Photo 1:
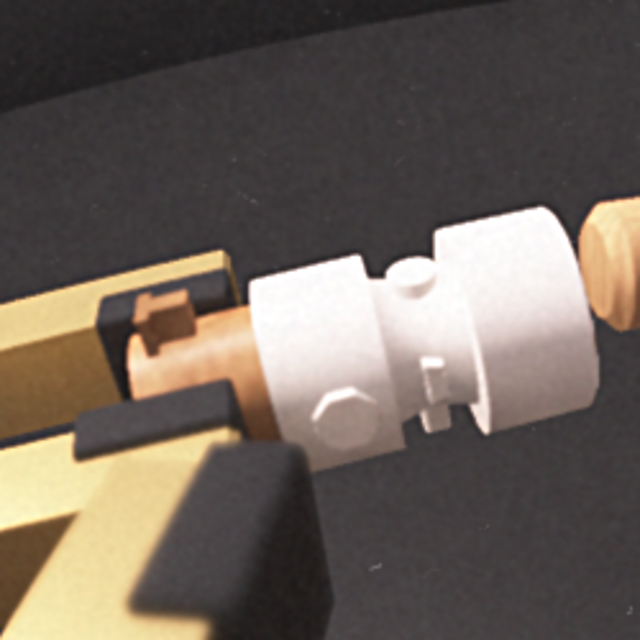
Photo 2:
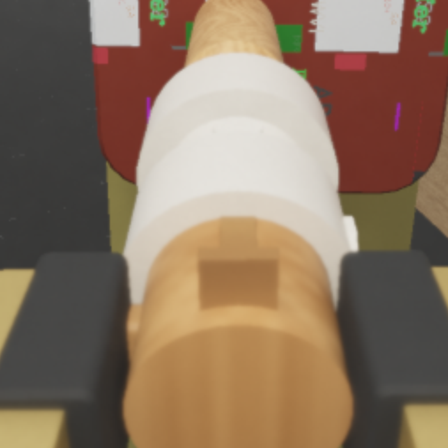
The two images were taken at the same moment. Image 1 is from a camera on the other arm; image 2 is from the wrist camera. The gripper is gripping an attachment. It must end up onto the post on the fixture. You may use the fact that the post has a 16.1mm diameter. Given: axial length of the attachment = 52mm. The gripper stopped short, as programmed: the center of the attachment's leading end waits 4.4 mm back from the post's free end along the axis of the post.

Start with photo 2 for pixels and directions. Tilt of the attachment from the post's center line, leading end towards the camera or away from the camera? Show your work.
If it were straight, the attachment would be seen about 21° from end-on
It's seen about 25° from end-on
Its rear end leans 25 - 21 = 4° away from the camera, so its leading end points towards the camera
Answer: Towards

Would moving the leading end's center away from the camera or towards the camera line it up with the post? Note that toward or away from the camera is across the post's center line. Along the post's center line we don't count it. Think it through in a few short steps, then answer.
Photo 2: leading end at [237, 138], post at [235, 98]
Photo 1: leading end at [563, 307], post at [595, 269]
Let g be the gap along the axis, d the offset away from photo 2's camera, and s the offset to the right in photo 2
s ≈ 0.3 mm
In photo 2 it looks 5.5 mm out along the axis: 0.31 g + 0.95 d = 5.5
In photo 1 it looks 4.7 mm out along the axis: 0.95 g + 0.15 d - 0.27 s = 4.7
Solving: g = 4.3 mm, d = 4.4 mm
Answer: Towards

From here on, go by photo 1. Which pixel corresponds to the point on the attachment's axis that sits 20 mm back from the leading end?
[407, 345]

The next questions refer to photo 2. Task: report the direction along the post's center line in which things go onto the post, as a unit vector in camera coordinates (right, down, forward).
[-0.03, -0.42, 0.91]

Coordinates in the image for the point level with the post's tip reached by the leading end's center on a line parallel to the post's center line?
[237, 127]

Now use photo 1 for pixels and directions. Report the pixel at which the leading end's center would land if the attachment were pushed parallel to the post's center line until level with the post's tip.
[596, 301]

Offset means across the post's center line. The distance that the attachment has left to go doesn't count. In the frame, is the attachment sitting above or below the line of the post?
Below

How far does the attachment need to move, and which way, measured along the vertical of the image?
4.0 mm toward the top
